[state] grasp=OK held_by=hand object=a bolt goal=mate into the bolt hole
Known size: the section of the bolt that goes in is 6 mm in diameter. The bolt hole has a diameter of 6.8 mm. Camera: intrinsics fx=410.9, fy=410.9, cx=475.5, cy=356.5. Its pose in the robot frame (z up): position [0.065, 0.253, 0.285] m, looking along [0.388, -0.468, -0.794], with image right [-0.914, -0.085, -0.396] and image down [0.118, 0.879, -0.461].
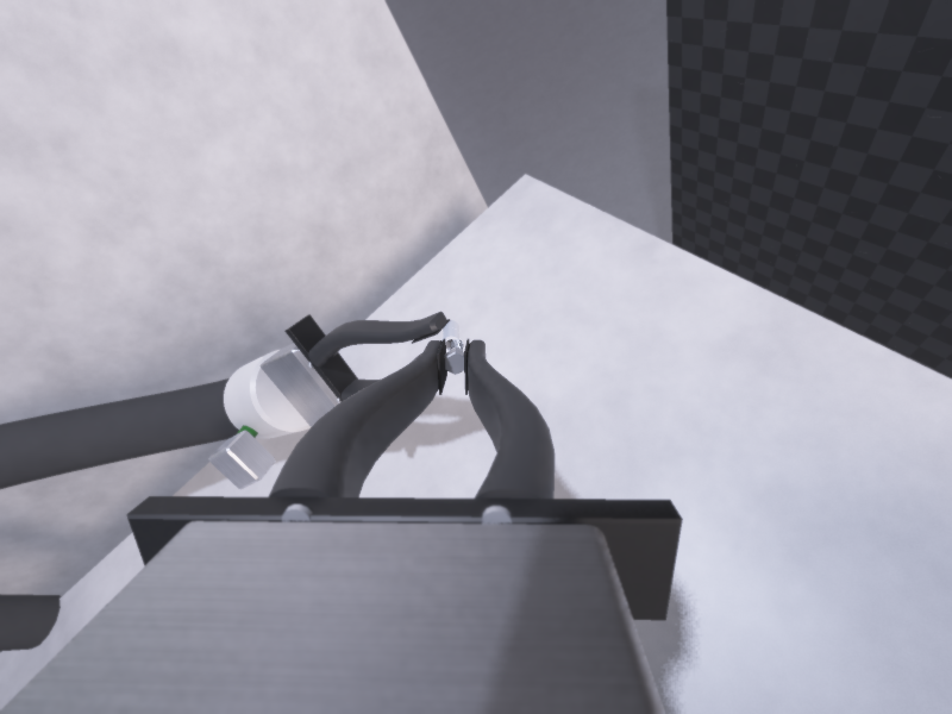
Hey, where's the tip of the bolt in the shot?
[457, 344]
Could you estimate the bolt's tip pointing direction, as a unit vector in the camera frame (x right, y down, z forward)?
[-0.01, -0.35, 0.94]
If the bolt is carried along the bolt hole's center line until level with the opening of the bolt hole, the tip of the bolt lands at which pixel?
[456, 328]
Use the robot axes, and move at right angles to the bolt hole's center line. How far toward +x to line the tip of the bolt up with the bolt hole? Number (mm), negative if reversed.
5.0
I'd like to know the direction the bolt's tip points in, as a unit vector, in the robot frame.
[0.33, -0.74, -0.58]
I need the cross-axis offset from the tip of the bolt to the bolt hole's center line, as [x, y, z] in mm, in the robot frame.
[5.0, 6.4, -5.4]
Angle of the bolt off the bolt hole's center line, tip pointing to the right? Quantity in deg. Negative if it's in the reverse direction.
3
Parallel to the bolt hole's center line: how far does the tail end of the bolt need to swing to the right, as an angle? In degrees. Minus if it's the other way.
3
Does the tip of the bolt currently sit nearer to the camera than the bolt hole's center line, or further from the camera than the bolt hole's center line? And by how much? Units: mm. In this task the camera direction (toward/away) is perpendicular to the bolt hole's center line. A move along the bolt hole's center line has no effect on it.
nearer, 9.3 mm
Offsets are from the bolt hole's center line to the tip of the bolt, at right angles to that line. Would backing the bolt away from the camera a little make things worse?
No
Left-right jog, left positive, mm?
3.0 mm
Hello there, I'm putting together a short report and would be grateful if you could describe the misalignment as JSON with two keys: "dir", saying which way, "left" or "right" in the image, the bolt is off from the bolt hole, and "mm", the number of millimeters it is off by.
{"dir": "right", "mm": 3.0}
